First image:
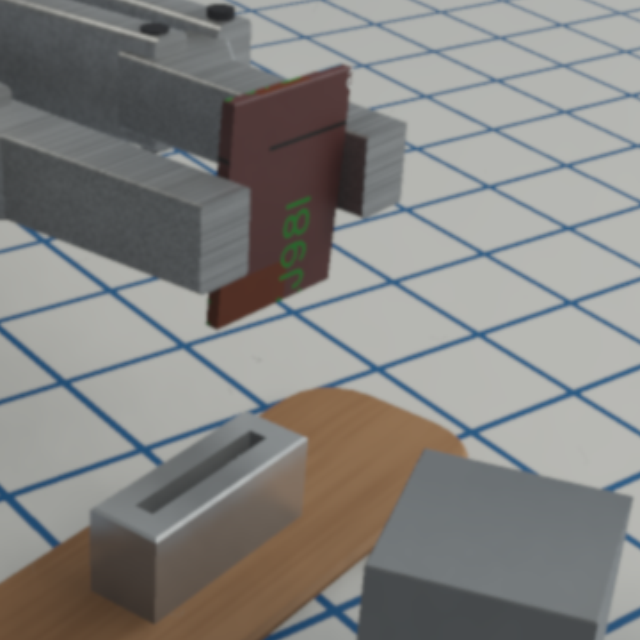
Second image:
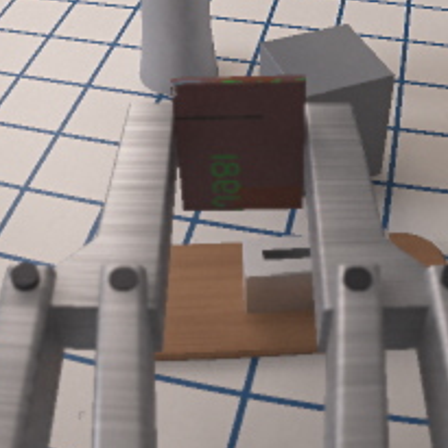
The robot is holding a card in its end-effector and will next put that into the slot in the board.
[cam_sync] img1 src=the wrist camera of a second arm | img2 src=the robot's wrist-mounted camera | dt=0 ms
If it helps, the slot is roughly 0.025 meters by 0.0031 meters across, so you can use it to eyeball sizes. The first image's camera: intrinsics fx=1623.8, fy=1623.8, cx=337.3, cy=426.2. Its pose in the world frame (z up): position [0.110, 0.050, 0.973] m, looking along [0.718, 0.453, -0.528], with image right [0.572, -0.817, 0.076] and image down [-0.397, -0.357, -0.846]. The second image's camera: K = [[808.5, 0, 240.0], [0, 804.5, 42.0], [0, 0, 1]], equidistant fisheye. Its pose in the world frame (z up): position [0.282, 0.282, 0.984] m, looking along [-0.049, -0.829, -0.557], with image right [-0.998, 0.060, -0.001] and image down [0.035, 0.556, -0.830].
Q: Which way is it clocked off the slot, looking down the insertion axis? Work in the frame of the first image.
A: Clockwise
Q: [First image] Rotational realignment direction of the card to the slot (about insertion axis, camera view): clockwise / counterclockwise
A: counterclockwise
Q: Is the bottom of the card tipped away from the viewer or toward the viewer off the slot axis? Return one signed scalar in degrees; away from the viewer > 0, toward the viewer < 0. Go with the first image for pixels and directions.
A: 0
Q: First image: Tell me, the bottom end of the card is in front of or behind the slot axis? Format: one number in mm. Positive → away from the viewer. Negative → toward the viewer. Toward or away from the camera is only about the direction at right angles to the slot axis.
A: 15.4
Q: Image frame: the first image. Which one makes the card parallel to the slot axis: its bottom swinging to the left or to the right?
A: Right
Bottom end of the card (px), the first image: (269, 302)
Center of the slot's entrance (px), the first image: (203, 470)
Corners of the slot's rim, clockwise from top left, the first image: (134, 505), (250, 430), (267, 437), (152, 514)
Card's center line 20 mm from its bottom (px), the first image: (281, 168)
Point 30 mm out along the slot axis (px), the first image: (211, 274)
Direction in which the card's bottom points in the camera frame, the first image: [-0.11, 0.85, 0.52]
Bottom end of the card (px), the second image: (242, 207)
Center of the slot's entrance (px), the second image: (318, 252)
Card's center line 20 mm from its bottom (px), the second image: (239, 131)
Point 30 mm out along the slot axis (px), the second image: (328, 152)
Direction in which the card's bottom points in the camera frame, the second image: [0.03, 0.84, 0.54]
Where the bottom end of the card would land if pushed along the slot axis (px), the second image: (242, 265)
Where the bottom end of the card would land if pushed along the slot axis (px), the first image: (262, 414)
